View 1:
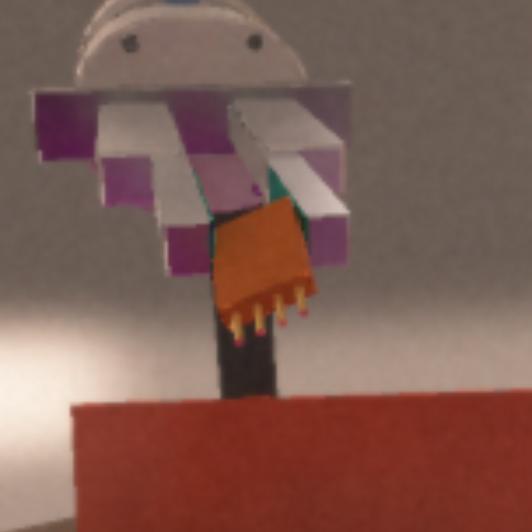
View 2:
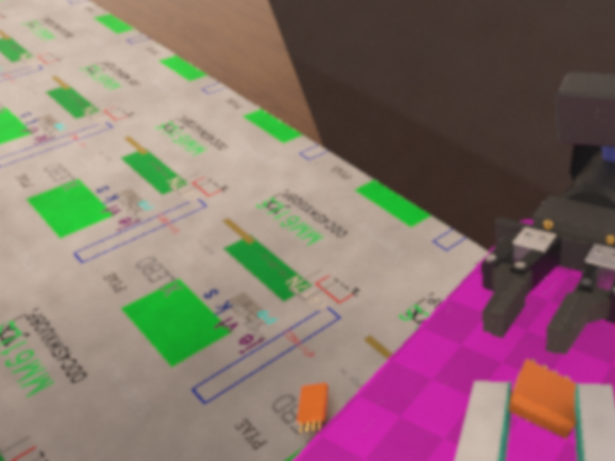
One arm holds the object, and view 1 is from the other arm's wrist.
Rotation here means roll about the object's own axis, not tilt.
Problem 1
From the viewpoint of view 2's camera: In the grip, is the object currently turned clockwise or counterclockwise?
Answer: Clockwise
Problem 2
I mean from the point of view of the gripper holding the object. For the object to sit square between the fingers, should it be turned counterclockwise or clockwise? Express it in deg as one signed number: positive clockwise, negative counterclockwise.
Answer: -25
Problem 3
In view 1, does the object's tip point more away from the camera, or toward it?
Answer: Toward
